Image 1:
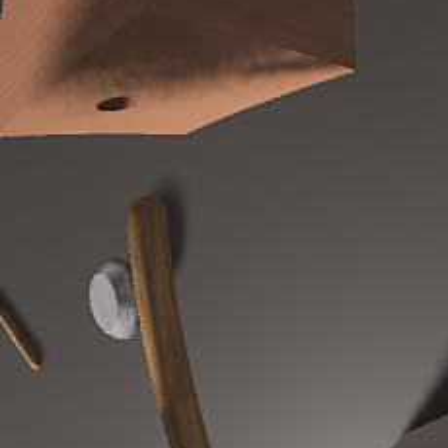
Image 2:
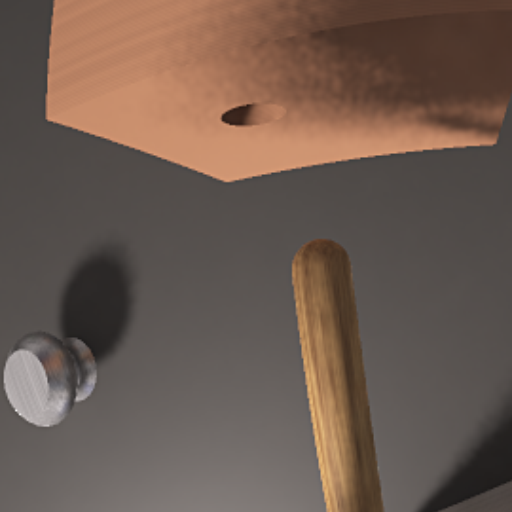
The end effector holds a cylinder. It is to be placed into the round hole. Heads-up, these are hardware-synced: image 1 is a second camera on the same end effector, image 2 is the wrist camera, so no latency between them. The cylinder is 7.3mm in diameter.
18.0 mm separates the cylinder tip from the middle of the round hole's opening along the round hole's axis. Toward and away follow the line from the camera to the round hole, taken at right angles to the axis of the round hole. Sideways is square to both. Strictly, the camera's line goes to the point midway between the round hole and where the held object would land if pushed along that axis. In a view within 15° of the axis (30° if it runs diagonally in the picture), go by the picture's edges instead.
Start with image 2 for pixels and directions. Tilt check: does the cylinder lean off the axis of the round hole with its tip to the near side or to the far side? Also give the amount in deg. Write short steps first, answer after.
If it were straight, the cylinder would be seen about 84° from end-on
It's seen about 79° from end-on
Its rear end leans 84 - 79 = 5° to the near side, so its tip points to the far side
Answer: Far side, 5°
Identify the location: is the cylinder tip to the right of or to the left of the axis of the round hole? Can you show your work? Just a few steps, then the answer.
Tip at (318, 240), round hole at (253, 115)
Gap along the axis ≈ 18.0 mm
Pushed straight in, it lands at (306, 104)
Its miss has a component of 53.3 px right
Scale that way ≈ 7.86 px/mm
Offset = 53.3 / 7.86 = 6.8 mm
Answer: Right
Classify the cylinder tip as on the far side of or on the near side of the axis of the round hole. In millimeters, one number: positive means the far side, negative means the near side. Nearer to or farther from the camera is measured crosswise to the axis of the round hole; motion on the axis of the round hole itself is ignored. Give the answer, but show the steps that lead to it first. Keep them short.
Image 2: tip at (318, 240), round hole at (253, 115)
Image 1: tip at (145, 196), round hole at (117, 103)
Let g be the gap along the axis, d the offset away from image 2's camera, and s the offset to the right in image 2
s ≈ 6.8 mm
In image 2 it looks 16.1 mm out along the axis: 0.94 g + 0.34 d - 0.02 s = 16.1
In image 1 it looks 4.1 mm across the axis (right is positive): 0.63 d + 0.78 s = 4.1
Solving: g = 18.0 mm, d = -1.9 mm
Answer: -1.9
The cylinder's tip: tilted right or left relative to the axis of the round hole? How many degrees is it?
0°
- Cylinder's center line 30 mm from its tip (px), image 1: (171, 377)
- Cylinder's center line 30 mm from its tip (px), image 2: (350, 476)
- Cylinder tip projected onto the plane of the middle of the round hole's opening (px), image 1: (139, 90)
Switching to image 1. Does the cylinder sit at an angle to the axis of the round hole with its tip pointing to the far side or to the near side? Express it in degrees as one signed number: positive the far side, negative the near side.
4
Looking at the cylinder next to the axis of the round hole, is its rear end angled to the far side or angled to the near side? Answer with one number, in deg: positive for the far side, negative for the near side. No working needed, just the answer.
-4
